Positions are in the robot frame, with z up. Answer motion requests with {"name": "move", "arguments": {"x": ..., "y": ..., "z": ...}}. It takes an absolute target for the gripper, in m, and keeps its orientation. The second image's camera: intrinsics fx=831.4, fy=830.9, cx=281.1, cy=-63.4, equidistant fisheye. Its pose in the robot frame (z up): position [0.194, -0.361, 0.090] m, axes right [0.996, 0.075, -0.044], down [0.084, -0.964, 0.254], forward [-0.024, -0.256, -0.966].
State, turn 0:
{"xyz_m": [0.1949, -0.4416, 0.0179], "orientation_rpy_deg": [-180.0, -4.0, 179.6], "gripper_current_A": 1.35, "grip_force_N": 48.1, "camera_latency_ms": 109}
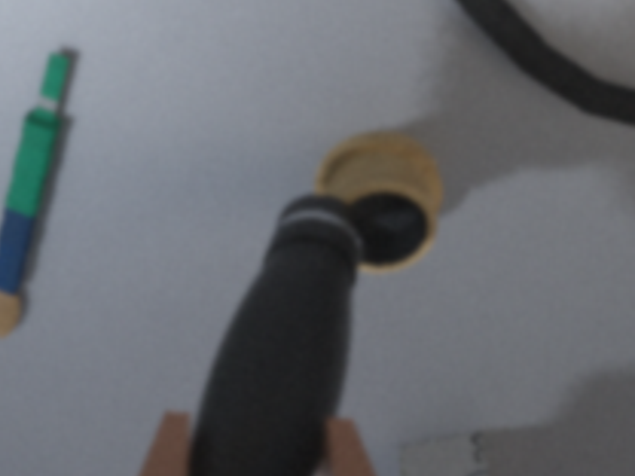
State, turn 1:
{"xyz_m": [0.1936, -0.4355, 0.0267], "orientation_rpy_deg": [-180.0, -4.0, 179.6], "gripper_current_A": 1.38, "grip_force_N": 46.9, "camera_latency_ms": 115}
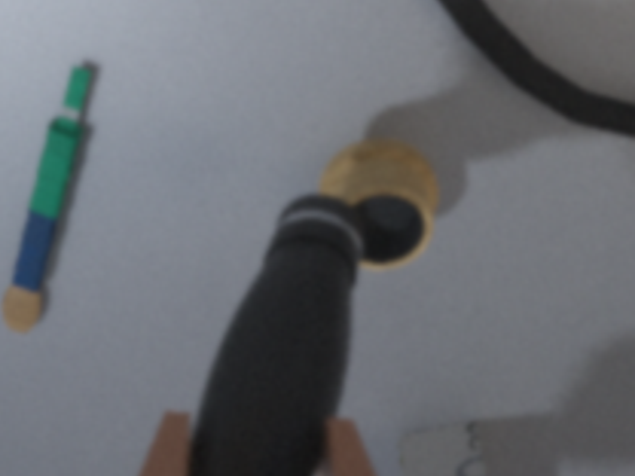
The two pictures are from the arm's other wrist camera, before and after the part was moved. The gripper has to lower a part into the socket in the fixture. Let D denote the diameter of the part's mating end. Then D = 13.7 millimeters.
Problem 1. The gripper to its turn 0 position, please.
{"name": "move", "arguments": {"x": 0.1949, "y": -0.4416, "z": 0.0179}}
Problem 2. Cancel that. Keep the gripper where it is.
{"name": "move", "arguments": {"x": 0.1936, "y": -0.4355, "z": 0.0267}}
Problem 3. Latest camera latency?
115 ms
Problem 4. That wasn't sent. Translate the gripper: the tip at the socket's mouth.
{"name": "move", "arguments": {"x": 0.2047, "y": -0.4430, "z": 0.0152}}
